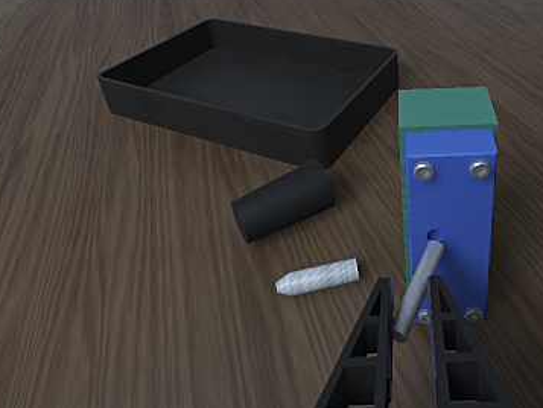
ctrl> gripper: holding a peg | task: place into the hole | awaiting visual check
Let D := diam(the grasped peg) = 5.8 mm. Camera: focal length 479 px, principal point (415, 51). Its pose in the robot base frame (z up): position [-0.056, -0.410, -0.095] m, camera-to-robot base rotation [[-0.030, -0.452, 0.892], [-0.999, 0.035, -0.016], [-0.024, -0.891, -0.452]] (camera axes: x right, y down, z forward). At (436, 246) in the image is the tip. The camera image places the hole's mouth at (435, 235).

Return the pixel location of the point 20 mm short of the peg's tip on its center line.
(413, 299)

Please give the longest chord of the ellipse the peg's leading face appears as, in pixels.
18

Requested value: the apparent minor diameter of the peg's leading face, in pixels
10

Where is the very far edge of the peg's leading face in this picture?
(437, 252)

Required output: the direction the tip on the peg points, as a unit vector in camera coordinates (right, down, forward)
[0.39, -0.49, 0.78]

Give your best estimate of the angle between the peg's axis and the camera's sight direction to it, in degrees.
56

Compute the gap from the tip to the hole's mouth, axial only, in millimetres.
4.7

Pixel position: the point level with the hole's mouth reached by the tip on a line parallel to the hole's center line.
(435, 235)

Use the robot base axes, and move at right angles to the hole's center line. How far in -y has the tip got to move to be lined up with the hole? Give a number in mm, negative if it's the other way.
0.1

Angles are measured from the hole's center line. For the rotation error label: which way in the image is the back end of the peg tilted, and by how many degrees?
Left, 25°

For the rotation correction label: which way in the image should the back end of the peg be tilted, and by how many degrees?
Right, 25°

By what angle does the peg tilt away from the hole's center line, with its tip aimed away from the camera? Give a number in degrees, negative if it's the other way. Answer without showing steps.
-3

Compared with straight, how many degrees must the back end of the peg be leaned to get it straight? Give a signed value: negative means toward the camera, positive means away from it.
-3°

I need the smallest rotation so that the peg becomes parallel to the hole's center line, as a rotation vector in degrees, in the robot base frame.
[0, 4, 25]

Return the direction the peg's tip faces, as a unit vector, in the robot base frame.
[0.91, -0.42, 0.08]

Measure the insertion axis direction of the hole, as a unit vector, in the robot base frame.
[1.00, 0.00, 0.00]
